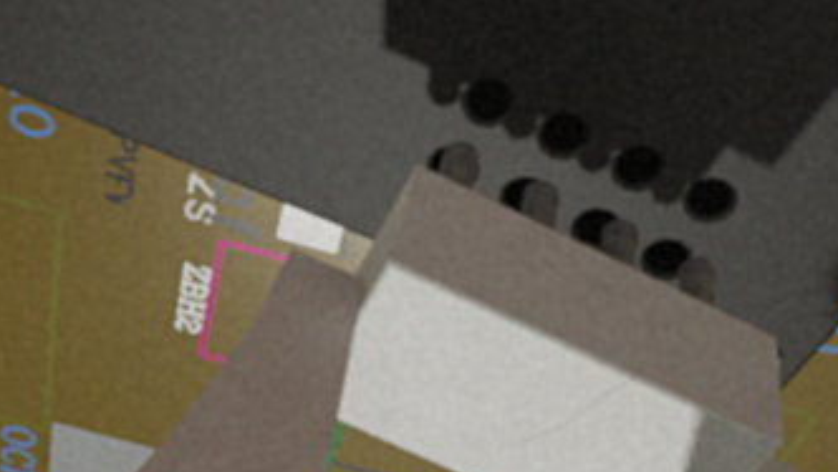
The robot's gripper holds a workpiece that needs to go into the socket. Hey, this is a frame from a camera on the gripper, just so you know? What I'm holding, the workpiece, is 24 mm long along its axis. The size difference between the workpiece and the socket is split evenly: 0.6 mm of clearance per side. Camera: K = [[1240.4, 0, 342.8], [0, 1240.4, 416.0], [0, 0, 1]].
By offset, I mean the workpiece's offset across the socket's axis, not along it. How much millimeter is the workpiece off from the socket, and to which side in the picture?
1.8 mm to the left
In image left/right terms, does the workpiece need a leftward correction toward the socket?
No
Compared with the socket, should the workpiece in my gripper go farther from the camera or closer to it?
It should go farther from the camera.
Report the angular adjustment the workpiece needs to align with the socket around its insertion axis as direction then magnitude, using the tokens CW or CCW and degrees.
CCW 1.7
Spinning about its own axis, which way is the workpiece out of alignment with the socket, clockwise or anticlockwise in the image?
It's out clockwise.
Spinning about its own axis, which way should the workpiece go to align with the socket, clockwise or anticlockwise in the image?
It should go anticlockwise.
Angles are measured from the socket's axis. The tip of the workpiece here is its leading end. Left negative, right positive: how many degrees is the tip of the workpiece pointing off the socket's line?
2.9°
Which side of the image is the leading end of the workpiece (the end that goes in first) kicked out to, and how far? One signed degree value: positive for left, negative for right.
-2.9°
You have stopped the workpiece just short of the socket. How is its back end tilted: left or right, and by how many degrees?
Left, 2.9°
